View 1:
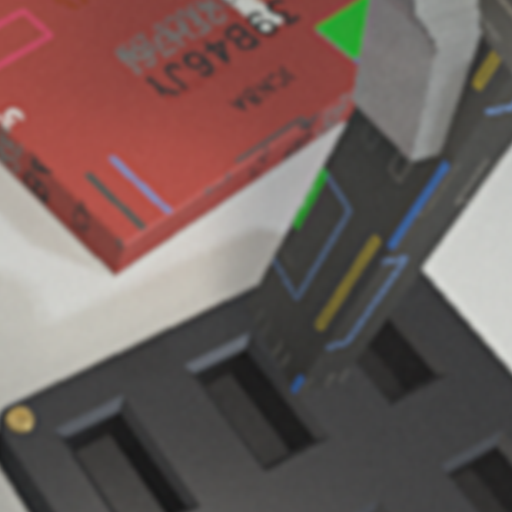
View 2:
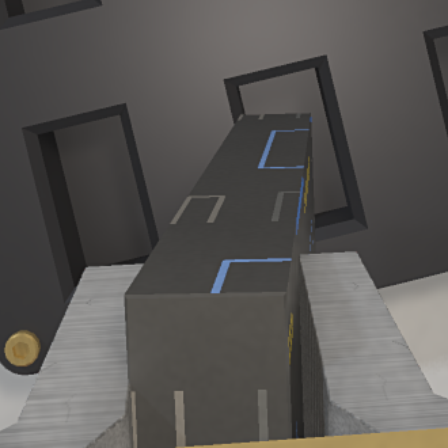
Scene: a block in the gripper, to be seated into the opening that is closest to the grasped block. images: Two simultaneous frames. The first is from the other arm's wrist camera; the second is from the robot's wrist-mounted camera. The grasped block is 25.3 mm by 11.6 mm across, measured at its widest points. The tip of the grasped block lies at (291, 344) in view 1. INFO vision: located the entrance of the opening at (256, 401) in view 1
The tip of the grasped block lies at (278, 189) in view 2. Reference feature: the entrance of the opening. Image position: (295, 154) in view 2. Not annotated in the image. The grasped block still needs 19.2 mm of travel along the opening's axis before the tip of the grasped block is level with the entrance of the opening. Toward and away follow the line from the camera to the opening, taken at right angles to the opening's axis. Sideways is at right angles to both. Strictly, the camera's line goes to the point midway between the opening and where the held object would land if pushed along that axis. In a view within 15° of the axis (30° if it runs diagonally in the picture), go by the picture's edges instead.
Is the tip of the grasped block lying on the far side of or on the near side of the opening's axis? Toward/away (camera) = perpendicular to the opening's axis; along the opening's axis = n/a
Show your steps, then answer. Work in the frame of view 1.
Leading end at (291, 344), opening at (256, 401)
Gap along the axis ≈ 19.2 mm
Pushed straight in, it lands at (265, 386)
Its miss has a component of 17.0 px to the far side
Scale that way ≈ 3.45 px/mm
Offset = 17.0 / 3.45 = 4.9 mm
Final answer: Far side

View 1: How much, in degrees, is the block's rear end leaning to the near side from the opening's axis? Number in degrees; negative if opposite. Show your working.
If it were straight, the block would be seen about 37° from end-on
It's seen about 43° from end-on
Its rear end leans 43 - 37 = 6° to the far side, so its leading end points to the near side
Final answer: -6

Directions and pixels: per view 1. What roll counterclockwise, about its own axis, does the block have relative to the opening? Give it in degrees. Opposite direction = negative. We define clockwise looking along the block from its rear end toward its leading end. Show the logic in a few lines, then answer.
Across its leading end, its midline runs from (266, 301) to (316, 388)
Matched to the opening, that would run from (257, 304) to (325, 385)
So it's rolled about 11° clockwise
Final answer: -11
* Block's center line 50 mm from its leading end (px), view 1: (390, 187)
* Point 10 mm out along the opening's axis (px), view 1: (269, 380)
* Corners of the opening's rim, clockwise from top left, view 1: (195, 368), (247, 342), (319, 434), (266, 462)
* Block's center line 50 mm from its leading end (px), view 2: (254, 289)
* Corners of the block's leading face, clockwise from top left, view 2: (240, 114), (311, 112), (316, 264), (246, 265)
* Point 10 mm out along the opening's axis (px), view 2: (298, 161)
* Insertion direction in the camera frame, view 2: [-0.03, -0.01, 1.00]
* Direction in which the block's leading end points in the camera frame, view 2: [0.05, -0.07, 1.00]
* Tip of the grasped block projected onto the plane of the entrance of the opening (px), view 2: (276, 172)
